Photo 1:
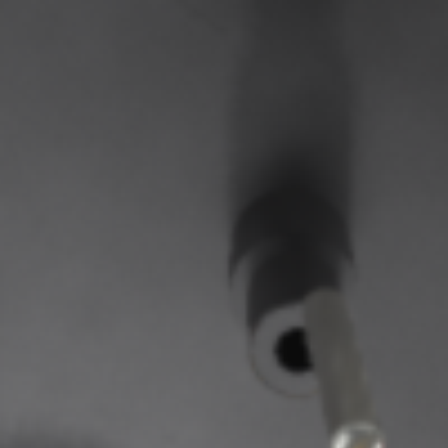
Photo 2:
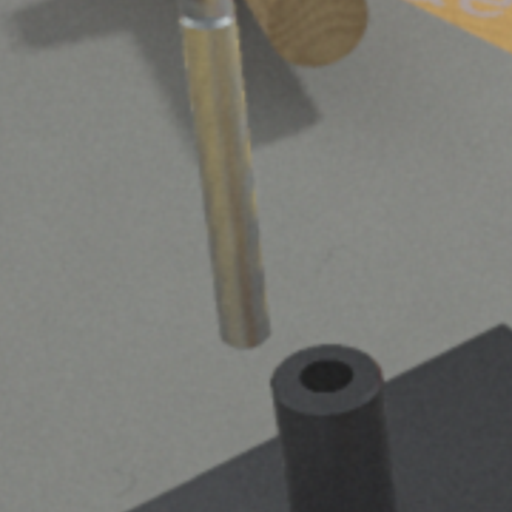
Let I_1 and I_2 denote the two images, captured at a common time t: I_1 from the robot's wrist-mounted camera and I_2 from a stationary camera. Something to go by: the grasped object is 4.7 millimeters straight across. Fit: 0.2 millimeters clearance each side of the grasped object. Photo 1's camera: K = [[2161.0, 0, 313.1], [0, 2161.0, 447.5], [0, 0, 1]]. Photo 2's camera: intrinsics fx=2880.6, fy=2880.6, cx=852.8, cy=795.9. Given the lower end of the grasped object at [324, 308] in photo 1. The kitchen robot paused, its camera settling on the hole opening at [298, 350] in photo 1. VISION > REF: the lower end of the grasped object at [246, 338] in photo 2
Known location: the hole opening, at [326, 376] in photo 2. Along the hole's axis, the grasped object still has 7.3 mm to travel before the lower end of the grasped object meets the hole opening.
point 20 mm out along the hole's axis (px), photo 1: [304, 418]
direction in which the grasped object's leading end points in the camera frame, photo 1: [-0.08, -0.43, 0.90]
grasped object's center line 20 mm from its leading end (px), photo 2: [222, 142]
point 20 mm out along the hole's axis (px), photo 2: [303, 199]
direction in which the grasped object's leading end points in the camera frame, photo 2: [-0.04, 0.75, 0.66]
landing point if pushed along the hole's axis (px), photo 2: [255, 400]
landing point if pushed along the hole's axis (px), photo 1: [322, 286]
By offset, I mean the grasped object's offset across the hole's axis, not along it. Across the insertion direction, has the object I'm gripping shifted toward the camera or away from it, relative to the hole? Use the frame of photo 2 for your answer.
It has shifted toward the camera.
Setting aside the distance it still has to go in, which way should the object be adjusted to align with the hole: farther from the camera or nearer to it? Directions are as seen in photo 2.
Farther
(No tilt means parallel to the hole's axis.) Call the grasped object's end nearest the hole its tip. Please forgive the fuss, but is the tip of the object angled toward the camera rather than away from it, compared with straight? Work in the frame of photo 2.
Yes
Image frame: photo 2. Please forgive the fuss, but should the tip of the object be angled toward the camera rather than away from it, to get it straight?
No
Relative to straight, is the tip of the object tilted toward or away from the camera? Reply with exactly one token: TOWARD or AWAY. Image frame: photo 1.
TOWARD
